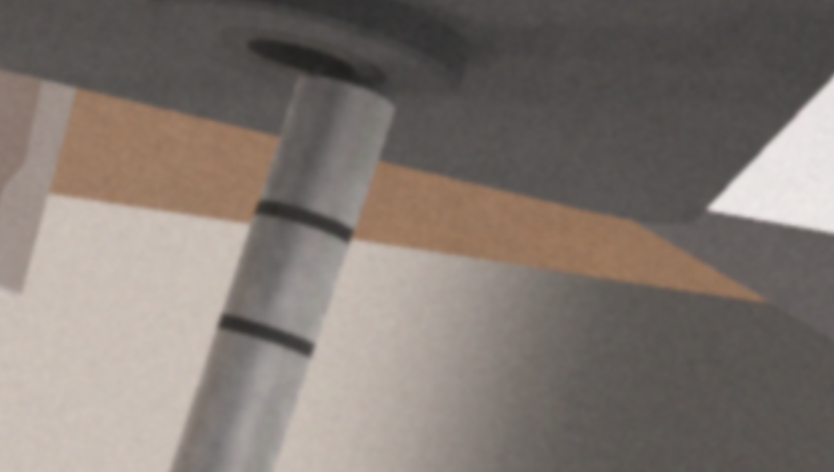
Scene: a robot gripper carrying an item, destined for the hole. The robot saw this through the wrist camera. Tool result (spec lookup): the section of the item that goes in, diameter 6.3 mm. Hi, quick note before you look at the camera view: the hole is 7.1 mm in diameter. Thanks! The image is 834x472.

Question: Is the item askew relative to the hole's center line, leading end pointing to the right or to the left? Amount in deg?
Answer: 3.1 degrees right
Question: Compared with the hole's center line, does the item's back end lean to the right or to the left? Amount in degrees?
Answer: 3.1 degrees left
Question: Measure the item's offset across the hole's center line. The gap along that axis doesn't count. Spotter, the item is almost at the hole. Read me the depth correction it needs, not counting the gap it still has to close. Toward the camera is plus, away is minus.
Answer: +1 mm
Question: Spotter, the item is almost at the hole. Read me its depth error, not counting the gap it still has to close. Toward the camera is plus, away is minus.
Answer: -1 mm
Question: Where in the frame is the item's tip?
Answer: (351, 79)
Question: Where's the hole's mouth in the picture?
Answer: (301, 57)
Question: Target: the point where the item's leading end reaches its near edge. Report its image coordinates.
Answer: (353, 72)
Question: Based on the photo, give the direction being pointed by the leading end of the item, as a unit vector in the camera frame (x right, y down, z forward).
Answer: [0.31, -0.95, -0.06]
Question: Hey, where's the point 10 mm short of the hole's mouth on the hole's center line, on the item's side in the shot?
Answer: (258, 213)
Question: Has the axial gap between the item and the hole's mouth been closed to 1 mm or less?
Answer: Yes
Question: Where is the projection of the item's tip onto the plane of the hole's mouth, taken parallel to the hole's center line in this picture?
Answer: (352, 75)
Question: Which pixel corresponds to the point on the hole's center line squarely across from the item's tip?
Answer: (300, 61)
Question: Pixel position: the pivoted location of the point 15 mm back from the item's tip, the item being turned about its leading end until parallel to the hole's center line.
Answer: (287, 310)
